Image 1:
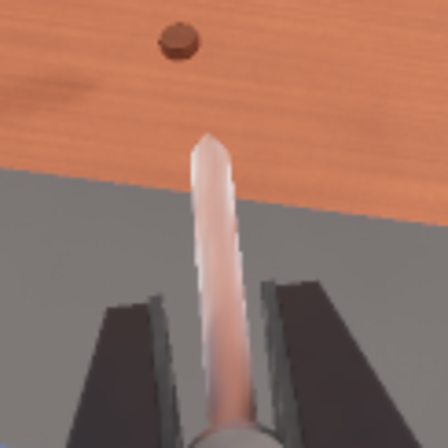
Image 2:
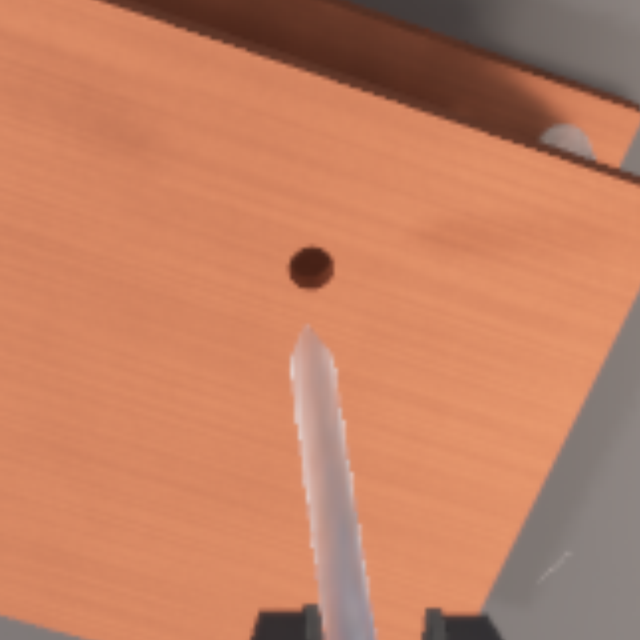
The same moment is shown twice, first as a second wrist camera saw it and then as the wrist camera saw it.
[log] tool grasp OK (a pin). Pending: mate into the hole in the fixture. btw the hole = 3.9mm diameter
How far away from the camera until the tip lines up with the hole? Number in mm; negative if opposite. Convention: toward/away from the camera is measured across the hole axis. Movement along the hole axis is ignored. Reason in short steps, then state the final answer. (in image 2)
Image 2: tip at (306, 327), hole at (311, 268)
Image 1: tip at (207, 135), hole at (179, 42)
Let g be the gap along the axis, d the offset away from image 2's camera, and s the offset to the right in image 2
s ≈ -1.0 mm
In image 2 it looks 4.4 mm out along the axis: 0.43 g + 0.9 d + 0.01 s = 4.4
In image 1 it looks 8.3 mm out along the axis: 0.45 g - 0.88 d + 0.16 s = 8.3
Solving: g = 14.7 mm, d = -2.1 mm
Answer: 2.1
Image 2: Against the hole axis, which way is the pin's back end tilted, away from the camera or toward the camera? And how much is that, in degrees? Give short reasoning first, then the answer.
If it were straight, the pin would be seen about 27° from end-on
It's seen about 32° from end-on
Its back end leans 32 - 27 = 5° away from the camera, so its tip points toward the camera
Answer: 5 deg away
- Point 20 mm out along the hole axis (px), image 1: (193, 149)
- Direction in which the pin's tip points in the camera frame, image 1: [0.02, -0.54, 0.84]
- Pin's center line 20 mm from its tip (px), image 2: (327, 475)
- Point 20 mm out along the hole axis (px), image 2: (326, 380)
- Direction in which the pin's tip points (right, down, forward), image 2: [-0.04, -0.68, 0.73]
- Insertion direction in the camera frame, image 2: [-0.02, -0.61, 0.79]
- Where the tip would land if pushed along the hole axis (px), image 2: (296, 247)
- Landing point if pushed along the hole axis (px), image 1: (196, 57)
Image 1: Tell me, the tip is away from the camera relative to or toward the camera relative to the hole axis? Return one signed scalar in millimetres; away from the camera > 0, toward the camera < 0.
1.8
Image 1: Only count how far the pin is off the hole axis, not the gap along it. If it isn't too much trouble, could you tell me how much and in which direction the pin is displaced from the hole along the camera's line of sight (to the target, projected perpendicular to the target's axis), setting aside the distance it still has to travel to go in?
1.8 mm away from the camera
